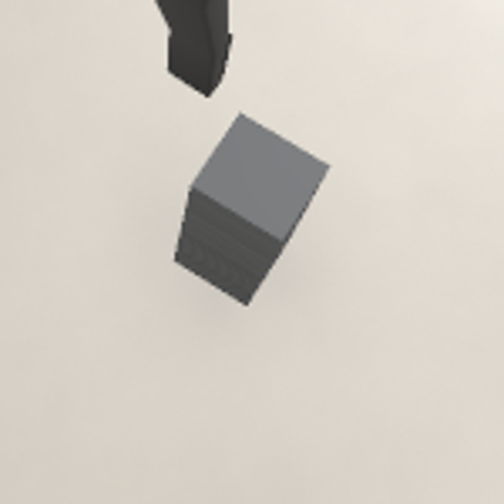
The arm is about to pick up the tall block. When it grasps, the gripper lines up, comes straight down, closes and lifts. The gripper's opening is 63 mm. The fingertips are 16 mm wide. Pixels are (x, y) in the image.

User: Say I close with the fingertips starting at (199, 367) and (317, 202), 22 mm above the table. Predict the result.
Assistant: It's held firmly, and lifts cleanly.
